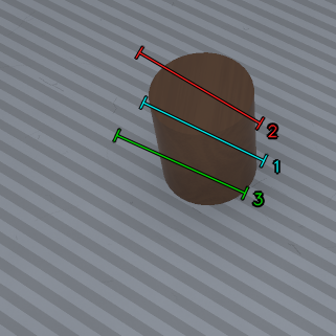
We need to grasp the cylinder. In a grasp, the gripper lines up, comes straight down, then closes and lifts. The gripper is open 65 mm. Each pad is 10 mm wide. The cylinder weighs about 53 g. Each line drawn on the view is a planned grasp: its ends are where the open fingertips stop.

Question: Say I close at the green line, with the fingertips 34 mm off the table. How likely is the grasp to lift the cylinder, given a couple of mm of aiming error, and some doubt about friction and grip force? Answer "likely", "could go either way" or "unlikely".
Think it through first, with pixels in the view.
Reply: Open fingertips: [116, 135] and [245, 193]
Way in: clear.
The fingers overlap it by 22 mm from their tips.
They meet a corner or a slope.
That's too steep for friction to hold.
Answer: unlikely
